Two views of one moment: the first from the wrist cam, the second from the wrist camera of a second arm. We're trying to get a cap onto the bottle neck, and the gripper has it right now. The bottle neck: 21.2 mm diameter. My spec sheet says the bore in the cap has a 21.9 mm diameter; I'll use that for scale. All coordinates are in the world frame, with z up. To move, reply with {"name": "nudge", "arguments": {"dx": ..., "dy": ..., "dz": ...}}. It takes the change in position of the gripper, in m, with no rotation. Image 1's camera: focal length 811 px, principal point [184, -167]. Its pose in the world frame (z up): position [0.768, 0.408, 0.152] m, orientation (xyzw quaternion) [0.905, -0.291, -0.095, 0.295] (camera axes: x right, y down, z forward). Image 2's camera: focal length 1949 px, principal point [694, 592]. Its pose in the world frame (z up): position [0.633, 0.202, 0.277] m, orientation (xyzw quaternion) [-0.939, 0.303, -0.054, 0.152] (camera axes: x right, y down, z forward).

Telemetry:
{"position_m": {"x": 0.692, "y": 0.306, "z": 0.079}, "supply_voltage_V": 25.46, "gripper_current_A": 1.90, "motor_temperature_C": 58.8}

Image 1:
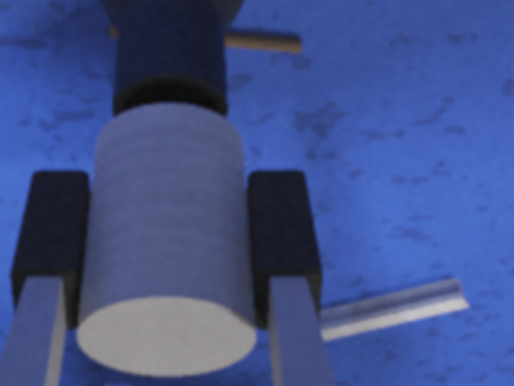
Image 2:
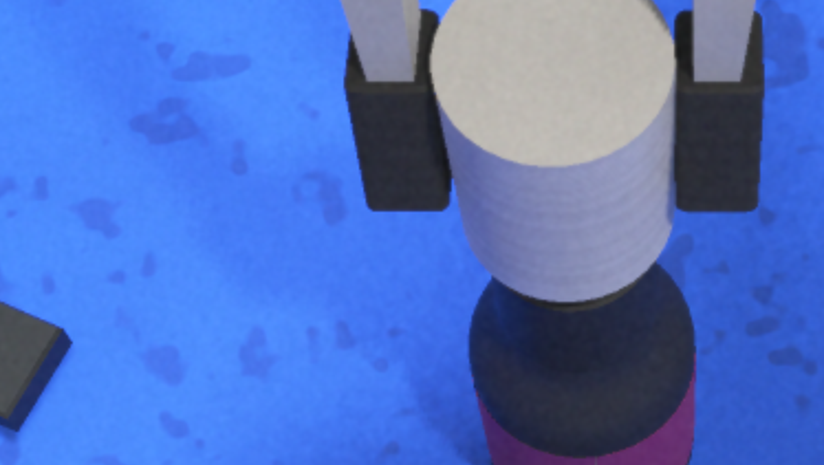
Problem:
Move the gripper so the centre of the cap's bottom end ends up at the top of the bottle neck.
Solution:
{"name": "nudge", "arguments": {"dx": 0.000, "dy": 0.000, "dz": -0.007}}

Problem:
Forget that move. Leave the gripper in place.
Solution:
{"name": "nudge", "arguments": {"dx": 0.000, "dy": 0.000, "dz": 0.000}}
